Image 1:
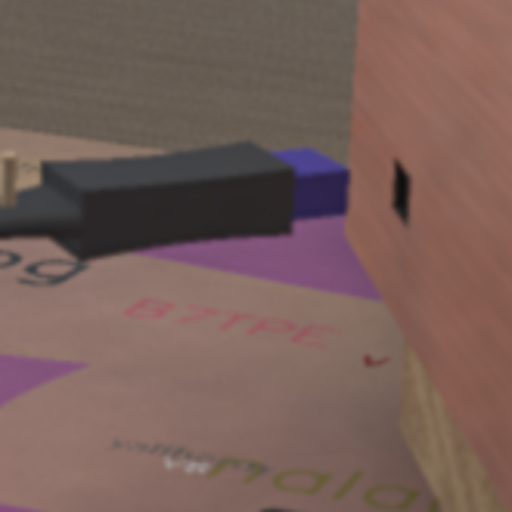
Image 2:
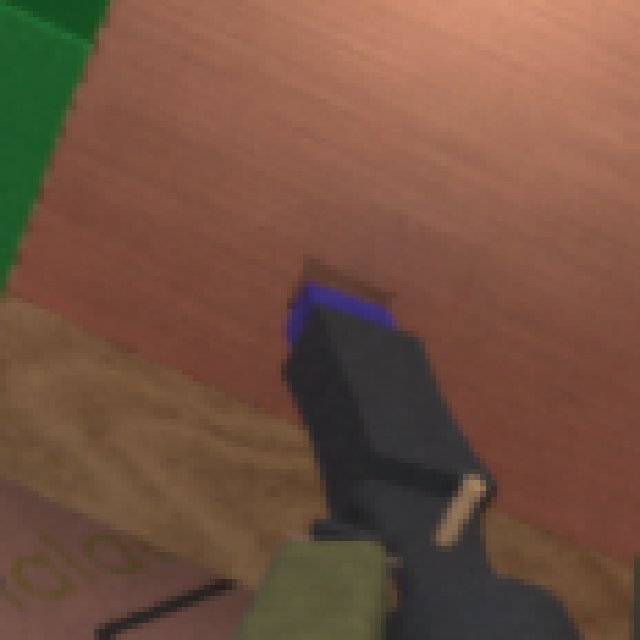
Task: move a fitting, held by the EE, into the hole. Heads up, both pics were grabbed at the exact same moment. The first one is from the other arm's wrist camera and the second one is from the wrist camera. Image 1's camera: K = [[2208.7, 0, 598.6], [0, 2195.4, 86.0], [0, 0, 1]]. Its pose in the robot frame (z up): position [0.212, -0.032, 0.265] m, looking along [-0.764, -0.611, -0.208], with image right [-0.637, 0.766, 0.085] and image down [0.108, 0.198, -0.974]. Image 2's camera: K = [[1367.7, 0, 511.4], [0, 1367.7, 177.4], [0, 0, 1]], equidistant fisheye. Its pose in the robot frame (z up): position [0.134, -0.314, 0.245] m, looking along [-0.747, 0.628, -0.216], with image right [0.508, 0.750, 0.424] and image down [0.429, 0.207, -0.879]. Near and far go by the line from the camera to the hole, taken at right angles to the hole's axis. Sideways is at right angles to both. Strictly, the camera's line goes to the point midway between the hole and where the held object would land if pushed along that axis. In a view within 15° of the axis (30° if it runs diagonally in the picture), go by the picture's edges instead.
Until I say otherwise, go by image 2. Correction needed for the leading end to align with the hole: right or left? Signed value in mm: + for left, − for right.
+0.1
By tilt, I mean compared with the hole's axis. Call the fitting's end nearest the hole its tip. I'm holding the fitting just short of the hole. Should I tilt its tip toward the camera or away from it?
Away from the camera.
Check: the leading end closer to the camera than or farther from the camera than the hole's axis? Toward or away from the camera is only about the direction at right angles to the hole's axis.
Closer
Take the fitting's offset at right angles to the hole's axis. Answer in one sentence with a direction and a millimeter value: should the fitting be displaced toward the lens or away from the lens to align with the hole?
It should be displaced 1.5 mm away from the lens.
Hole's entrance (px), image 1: [401, 192]
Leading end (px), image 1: [330, 180]
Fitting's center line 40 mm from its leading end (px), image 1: [35, 213]
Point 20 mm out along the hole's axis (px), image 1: [247, 191]
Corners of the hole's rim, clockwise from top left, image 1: [395, 155], [411, 177], [407, 230], [391, 206]
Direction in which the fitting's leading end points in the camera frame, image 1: [0.80, -0.07, 0.59]
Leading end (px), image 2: [335, 316]
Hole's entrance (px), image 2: [340, 300]
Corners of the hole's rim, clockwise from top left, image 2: [308, 255], [394, 294], [371, 344], [286, 306]
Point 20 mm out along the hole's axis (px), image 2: [317, 362]
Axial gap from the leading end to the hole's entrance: 9.4 mm
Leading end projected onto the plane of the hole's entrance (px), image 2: [344, 289]
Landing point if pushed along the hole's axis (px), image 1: [402, 181]
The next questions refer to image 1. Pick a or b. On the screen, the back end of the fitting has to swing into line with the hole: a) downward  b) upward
b
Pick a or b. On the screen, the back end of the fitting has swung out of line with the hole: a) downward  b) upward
a
